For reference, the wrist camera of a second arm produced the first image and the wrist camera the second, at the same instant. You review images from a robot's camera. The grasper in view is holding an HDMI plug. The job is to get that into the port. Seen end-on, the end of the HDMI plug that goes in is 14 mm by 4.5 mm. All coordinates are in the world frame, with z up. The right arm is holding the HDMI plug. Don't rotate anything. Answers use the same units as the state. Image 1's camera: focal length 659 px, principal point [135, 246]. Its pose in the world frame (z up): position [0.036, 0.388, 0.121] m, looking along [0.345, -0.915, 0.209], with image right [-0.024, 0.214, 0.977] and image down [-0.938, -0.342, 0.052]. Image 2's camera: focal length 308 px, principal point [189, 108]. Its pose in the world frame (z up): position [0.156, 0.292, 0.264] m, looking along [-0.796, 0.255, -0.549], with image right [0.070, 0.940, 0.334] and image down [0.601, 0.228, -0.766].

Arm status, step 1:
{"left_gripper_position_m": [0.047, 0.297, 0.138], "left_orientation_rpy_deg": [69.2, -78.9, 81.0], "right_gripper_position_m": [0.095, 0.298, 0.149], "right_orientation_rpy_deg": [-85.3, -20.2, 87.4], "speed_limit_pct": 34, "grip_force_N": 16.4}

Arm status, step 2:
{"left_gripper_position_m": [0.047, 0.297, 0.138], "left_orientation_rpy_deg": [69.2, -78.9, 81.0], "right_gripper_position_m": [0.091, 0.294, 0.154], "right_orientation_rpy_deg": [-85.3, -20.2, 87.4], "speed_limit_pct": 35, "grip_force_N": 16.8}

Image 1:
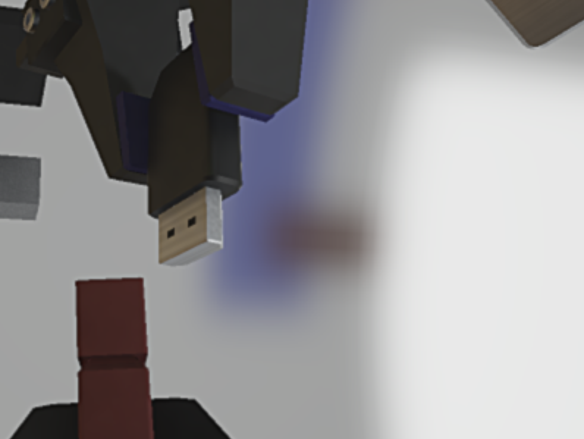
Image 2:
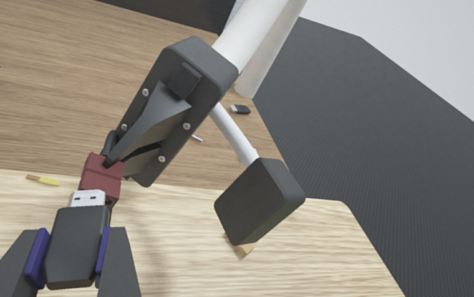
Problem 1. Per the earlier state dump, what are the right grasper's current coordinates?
[0.091, 0.294, 0.154]
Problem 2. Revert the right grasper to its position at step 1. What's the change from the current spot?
[0.004, 0.004, -0.005]
